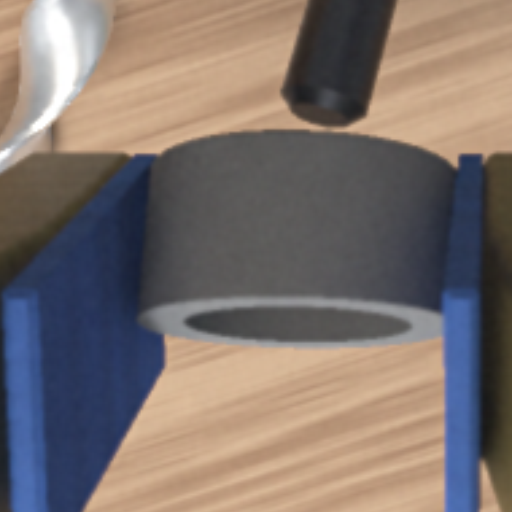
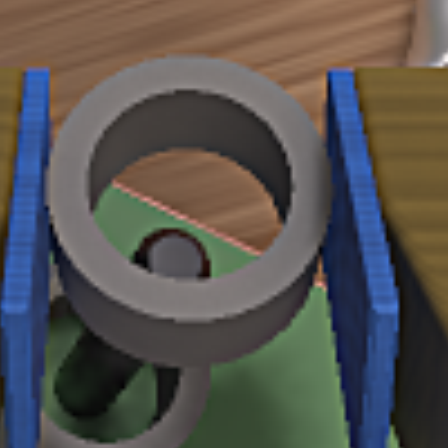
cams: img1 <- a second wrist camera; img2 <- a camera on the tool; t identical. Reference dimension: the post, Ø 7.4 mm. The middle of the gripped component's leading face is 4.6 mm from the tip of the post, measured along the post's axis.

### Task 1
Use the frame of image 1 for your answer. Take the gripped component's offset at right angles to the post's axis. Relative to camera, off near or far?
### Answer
Far
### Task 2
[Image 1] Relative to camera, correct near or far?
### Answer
Near
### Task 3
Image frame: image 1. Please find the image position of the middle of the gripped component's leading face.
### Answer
(306, 171)
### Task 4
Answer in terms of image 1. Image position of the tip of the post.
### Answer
(320, 116)
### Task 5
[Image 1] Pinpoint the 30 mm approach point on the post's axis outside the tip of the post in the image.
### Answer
(214, 492)
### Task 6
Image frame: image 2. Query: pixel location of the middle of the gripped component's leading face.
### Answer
(186, 237)
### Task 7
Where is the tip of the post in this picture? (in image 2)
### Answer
(175, 261)
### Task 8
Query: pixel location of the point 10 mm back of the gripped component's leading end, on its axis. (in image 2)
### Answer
(189, 193)
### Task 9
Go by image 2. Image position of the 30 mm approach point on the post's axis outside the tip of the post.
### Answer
(260, 143)
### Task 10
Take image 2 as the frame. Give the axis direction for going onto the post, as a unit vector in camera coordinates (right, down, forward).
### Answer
[-0.21, 0.49, 0.85]
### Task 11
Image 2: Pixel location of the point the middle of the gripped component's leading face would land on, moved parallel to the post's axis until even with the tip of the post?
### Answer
(175, 253)
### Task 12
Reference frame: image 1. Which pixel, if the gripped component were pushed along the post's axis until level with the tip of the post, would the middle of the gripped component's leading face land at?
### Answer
(321, 119)
